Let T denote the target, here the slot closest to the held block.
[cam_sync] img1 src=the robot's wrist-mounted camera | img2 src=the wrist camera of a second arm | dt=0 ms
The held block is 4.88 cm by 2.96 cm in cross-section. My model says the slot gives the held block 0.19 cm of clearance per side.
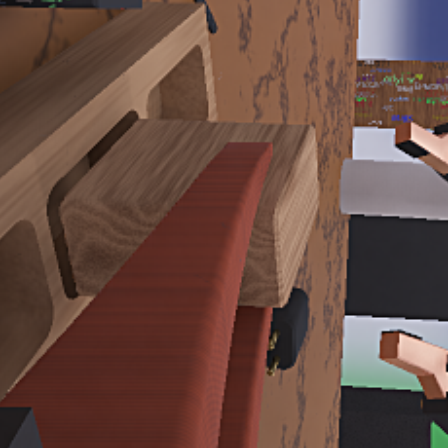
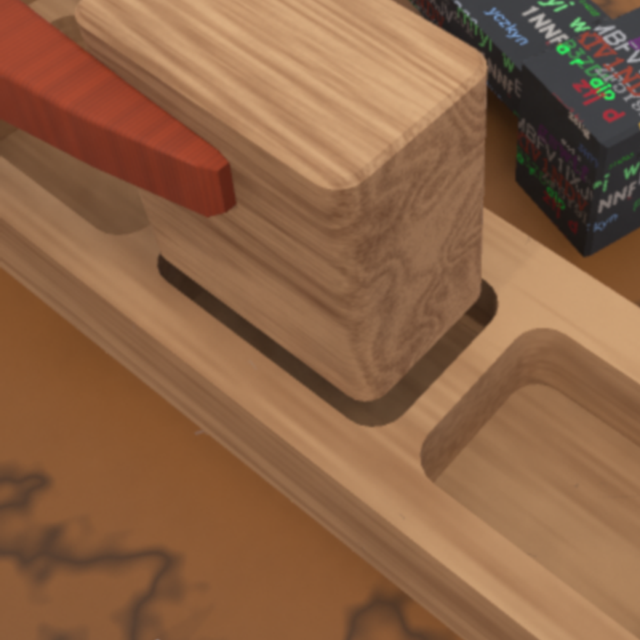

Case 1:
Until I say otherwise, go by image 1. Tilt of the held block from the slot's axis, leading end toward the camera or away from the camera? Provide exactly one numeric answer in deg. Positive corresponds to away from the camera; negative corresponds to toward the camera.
0
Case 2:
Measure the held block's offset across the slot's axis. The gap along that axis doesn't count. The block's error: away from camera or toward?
Toward the camera.
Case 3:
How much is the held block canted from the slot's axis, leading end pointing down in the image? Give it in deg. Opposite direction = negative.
0
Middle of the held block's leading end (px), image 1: (111, 200)
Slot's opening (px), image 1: (105, 197)
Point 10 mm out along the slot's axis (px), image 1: (140, 198)
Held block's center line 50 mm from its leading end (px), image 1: (289, 208)
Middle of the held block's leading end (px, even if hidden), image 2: (320, 269)
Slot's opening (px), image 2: (328, 280)
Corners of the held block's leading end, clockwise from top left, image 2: (157, 248), (279, 151), (483, 289), (369, 406)
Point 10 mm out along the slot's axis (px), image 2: (322, 245)
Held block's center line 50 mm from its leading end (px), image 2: (283, 50)
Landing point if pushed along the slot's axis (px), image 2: (321, 276)
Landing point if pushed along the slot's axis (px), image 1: (103, 199)
